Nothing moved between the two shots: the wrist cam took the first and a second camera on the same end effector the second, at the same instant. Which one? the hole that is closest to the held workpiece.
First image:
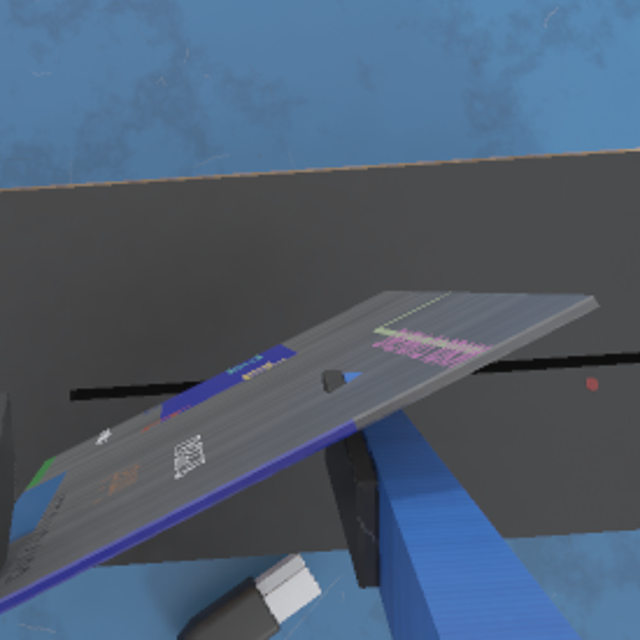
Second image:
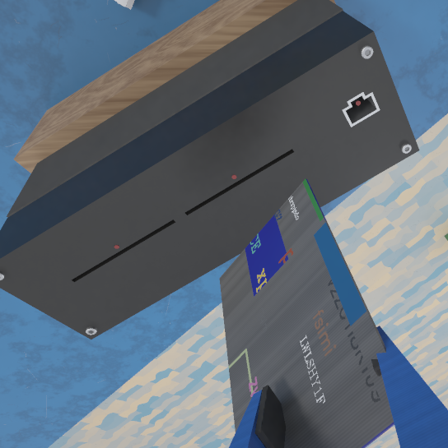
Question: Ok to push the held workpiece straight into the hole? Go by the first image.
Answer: No. Twist the held workpiece 22 degrees clockwise, as seen from its tail end. Move the held workpiece 3.6 mm right and 3.5 mm toward the bottom of the picture. Then push it straight in.
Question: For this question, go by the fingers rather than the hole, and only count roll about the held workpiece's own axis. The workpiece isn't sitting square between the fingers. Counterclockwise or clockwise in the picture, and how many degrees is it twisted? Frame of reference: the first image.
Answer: Counterclockwise, 22°
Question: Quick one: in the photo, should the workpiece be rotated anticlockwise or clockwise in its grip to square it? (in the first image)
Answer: It should be rotated clockwise in its grip.
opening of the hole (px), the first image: [231, 384]
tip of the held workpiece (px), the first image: [219, 377]
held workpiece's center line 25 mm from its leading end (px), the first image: [228, 393]
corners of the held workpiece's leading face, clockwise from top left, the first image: [54, 456], [376, 295], [379, 301], [57, 462]
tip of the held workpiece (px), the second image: [261, 231]
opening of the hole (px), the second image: [238, 182]
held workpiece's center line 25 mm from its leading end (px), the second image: [272, 277]
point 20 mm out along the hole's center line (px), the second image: [244, 209]
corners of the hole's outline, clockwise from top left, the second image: [185, 212], [291, 149], [293, 152], [188, 214]
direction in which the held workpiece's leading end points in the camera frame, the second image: [-0.27, -0.57, 0.78]
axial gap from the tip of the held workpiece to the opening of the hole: 33.0 mm
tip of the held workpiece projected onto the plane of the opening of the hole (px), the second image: [250, 184]
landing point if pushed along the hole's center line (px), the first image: [210, 362]
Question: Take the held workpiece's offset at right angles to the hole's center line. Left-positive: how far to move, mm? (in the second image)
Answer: 4.6 mm
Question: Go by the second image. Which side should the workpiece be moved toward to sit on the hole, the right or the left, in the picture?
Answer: left
